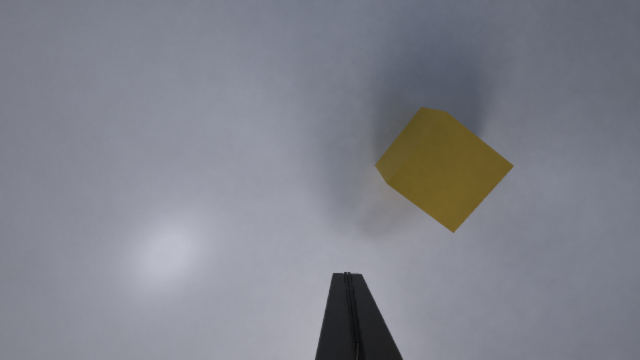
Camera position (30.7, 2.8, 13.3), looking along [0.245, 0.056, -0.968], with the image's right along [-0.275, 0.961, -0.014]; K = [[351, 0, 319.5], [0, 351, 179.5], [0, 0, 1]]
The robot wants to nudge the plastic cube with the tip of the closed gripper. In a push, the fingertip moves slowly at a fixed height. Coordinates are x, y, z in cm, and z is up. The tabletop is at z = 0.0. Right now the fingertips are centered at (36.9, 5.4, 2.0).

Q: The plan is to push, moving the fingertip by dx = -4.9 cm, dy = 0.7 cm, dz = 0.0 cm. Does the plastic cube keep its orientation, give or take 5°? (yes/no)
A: no

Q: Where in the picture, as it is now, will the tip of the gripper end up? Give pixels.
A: (411, 157)

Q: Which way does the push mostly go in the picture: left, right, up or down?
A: up

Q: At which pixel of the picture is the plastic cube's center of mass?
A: (436, 165)
